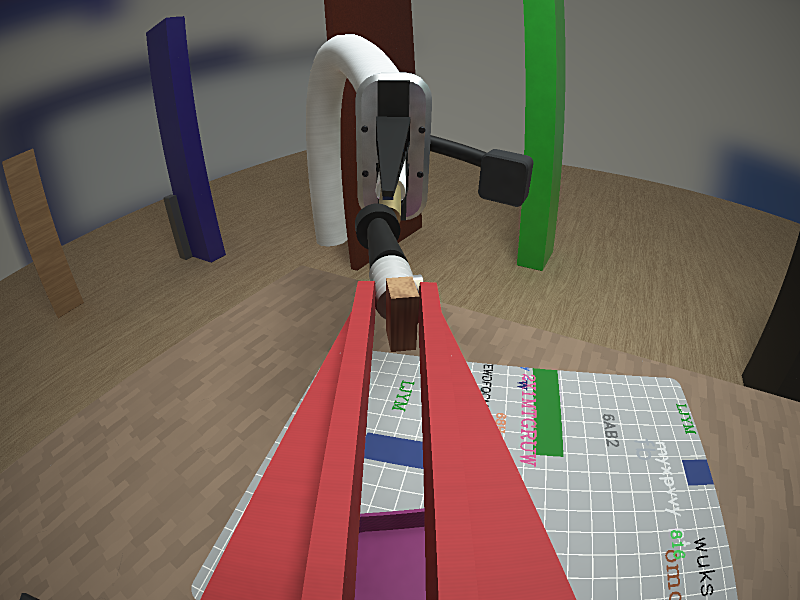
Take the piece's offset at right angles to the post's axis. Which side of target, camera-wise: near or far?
Near.
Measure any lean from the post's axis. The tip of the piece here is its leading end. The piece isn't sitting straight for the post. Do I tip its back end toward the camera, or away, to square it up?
Away
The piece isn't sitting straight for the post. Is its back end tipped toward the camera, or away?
Toward
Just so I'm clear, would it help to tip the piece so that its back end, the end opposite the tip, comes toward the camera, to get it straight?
No
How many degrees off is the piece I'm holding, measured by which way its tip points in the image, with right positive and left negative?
-10°
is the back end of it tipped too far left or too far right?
right
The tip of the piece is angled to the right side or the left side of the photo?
It is angled to the left side.
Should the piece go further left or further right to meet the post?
right
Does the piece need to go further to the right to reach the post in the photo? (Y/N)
Y
